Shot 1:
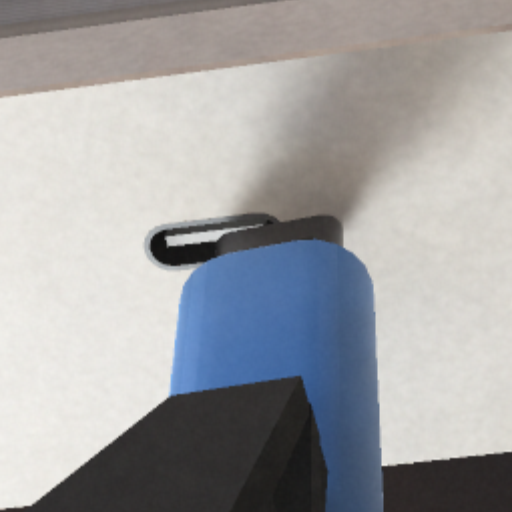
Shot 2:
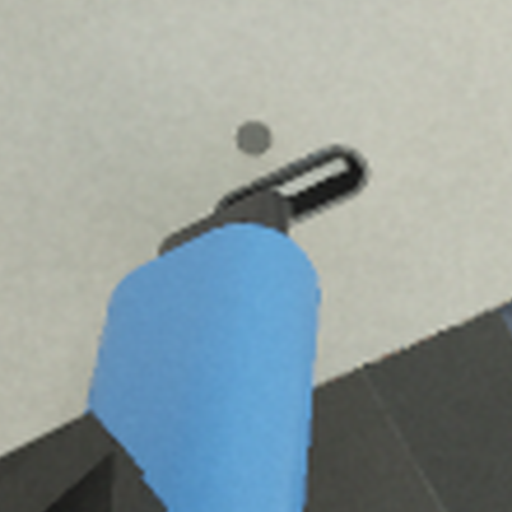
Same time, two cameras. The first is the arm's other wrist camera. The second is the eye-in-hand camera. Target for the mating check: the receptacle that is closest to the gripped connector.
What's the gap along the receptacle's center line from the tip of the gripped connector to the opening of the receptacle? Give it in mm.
0 mm
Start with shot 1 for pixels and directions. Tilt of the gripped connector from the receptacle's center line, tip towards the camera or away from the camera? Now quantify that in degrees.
1° away
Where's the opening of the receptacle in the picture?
(215, 241)
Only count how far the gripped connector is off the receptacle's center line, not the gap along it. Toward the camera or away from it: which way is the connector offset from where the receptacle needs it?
Toward
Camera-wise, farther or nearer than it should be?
Nearer
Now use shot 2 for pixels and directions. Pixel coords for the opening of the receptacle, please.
(291, 194)
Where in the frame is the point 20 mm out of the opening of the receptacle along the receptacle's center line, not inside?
(285, 403)
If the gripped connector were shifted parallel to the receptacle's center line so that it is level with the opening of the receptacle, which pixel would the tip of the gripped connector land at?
(225, 224)
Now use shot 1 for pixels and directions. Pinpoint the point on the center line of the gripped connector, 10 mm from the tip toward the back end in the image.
(276, 323)
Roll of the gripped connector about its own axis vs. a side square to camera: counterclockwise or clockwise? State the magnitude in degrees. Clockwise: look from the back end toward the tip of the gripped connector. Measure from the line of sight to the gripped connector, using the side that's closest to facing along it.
15° counterclockwise
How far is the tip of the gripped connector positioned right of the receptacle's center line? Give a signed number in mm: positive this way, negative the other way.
+4
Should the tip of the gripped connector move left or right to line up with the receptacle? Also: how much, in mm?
4 mm left
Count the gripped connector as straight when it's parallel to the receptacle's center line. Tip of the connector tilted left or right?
Left
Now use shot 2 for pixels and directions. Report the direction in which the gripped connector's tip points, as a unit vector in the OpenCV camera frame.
[0.04, -0.60, 0.80]
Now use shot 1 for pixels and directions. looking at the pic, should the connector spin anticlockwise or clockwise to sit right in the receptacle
clockwise
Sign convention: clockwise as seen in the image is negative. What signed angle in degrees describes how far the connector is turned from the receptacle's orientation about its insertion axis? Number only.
2
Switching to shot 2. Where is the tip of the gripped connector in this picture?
(224, 227)
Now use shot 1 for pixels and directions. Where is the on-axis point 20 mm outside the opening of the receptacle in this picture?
(181, 428)
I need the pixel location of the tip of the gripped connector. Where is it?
(279, 237)
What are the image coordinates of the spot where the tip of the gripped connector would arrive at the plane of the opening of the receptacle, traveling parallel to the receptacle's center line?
(279, 235)
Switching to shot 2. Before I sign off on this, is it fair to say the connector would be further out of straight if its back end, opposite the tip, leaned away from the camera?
Yes
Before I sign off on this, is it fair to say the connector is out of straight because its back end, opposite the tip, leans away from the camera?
Yes
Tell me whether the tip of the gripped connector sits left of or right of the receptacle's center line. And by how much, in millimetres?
4 mm left
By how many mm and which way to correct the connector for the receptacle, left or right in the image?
4 mm right
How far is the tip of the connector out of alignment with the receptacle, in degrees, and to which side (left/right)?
2 degrees, right
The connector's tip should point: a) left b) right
a
